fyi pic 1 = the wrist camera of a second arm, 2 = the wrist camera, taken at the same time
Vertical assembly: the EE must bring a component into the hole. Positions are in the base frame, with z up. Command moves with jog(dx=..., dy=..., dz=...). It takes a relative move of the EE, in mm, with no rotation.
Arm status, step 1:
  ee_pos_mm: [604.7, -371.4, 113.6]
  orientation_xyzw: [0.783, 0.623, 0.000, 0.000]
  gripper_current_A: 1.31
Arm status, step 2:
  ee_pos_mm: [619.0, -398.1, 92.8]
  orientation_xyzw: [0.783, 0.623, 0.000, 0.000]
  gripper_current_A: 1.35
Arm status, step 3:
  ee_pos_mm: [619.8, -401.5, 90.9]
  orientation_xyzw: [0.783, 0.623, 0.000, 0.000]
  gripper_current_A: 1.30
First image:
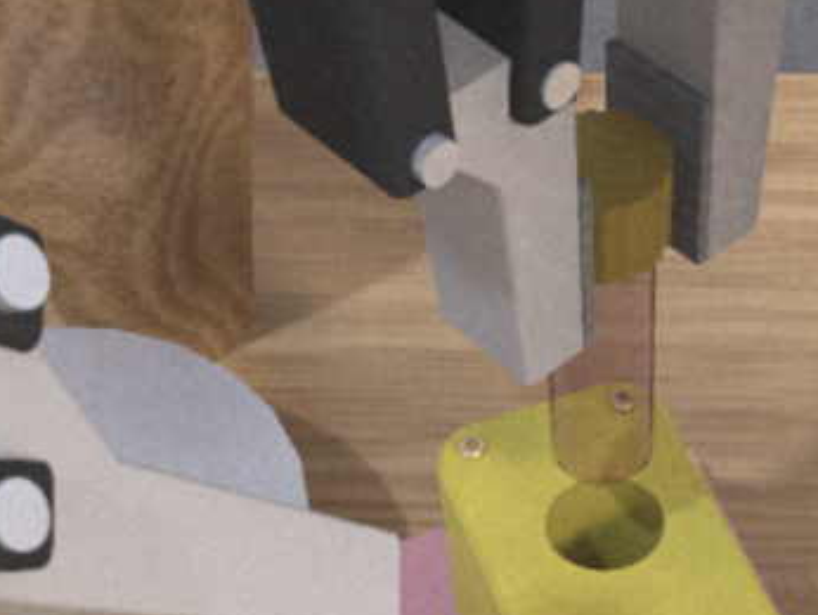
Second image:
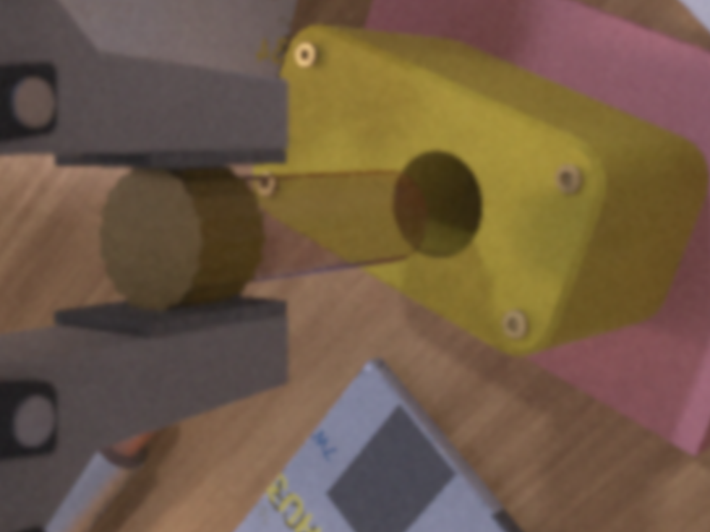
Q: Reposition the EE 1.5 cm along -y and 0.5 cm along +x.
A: jog(dx=5.0, dy=-15.0, dz=0.0)
